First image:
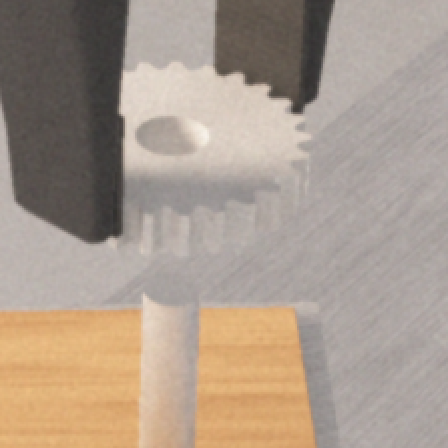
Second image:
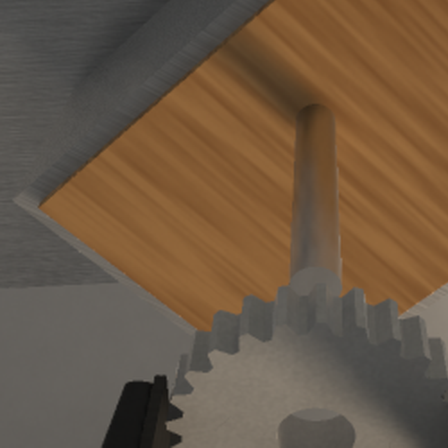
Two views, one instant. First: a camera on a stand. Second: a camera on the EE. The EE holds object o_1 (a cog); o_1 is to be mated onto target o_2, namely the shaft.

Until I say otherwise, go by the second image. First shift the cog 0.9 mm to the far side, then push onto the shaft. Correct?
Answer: No. That move goes the wrong way. Move the cog 0.9 mm to the near side. Then guide it straight on.
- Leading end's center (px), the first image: (170, 175)
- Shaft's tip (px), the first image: (172, 289)
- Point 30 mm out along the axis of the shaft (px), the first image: (177, 129)
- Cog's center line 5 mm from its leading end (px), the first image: (171, 147)
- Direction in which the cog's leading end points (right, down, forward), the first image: [-0.02, 0.84, 0.54]
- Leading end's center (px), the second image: (316, 394)
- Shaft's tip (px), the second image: (315, 287)
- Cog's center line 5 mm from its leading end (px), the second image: (315, 423)
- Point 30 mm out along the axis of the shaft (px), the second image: (315, 441)
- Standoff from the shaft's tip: 21.3 mm
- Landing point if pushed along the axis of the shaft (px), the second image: (316, 291)
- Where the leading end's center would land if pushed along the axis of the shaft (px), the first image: (167, 287)
